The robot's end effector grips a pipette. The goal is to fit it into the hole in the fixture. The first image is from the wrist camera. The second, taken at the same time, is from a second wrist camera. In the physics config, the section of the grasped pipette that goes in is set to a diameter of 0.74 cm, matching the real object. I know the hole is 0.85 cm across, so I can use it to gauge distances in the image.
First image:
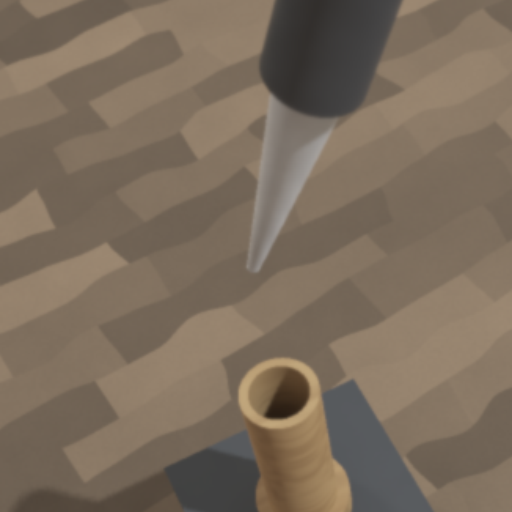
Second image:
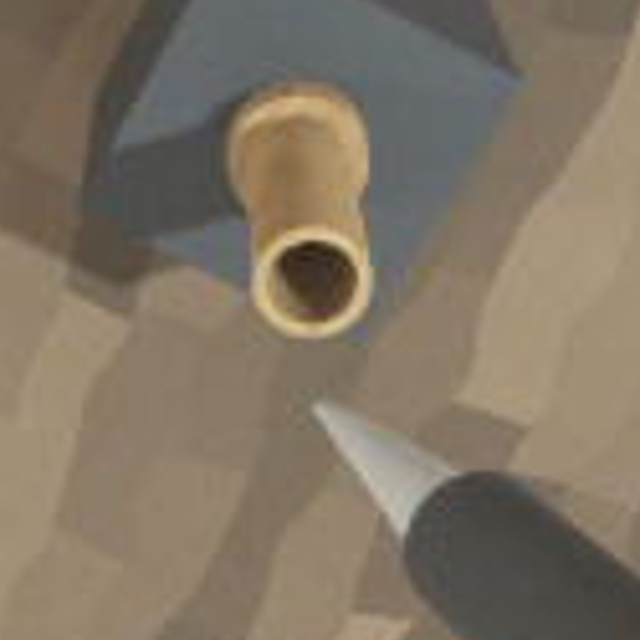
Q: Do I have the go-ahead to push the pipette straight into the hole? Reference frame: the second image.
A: Not yet. Swing the pipette's tail end 16.5° left and 7.6° away from the camera, pivoting on its leading end. Shift the pipette 1 mm away from the camera. Then slide it straight in.
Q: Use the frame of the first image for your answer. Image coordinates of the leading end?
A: (253,267)
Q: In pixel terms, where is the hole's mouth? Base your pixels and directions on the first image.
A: (279,392)
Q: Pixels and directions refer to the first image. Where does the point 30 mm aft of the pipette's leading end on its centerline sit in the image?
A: (309,89)
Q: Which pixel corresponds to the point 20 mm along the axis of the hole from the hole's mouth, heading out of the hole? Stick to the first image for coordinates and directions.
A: (259,309)
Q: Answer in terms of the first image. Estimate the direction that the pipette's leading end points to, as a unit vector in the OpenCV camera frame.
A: [-0.32, 0.50, 0.80]
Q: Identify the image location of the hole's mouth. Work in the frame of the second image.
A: (312,282)
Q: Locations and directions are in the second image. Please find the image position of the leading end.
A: (323,407)
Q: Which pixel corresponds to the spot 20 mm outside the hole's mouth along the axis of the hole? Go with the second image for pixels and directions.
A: (323,377)
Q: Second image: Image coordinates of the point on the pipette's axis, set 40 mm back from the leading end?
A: (523,588)
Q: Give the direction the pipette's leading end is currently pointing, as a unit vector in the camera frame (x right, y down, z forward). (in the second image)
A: [-0.27, -0.28, 0.92]
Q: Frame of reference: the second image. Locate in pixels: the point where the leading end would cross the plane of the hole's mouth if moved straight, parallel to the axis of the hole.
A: (308,274)
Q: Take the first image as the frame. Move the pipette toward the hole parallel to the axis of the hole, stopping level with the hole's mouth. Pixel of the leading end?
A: (280,386)
